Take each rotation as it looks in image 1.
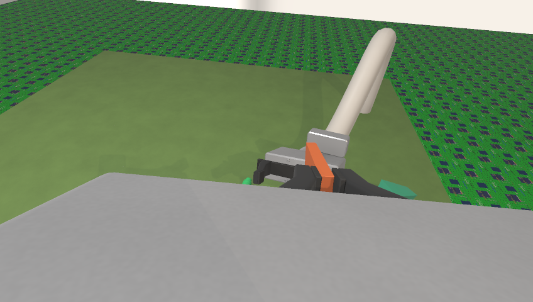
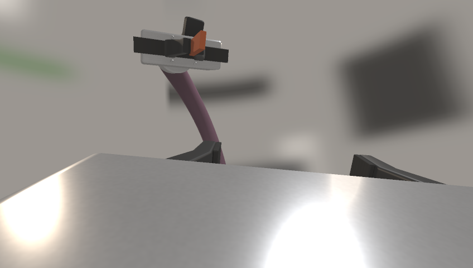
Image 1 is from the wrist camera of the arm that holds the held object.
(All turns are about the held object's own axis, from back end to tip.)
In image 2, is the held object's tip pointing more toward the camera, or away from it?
Toward

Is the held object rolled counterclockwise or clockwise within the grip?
Counterclockwise
